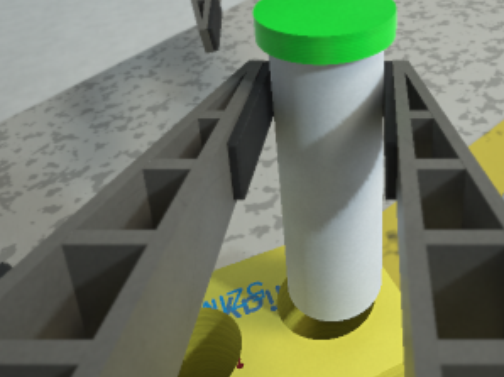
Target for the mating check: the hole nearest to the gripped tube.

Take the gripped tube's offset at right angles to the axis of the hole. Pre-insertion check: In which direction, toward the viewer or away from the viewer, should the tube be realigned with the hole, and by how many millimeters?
Away from the viewer, 1.4 mm

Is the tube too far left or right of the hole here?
right

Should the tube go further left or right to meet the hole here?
left

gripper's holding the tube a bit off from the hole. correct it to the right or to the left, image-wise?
to the left

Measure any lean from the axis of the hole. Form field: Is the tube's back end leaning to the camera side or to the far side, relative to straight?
The back end leans 3° to the camera side.

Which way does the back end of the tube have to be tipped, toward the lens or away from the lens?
Away from the lens

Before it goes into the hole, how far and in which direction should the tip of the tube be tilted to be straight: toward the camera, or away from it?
3° toward the camera
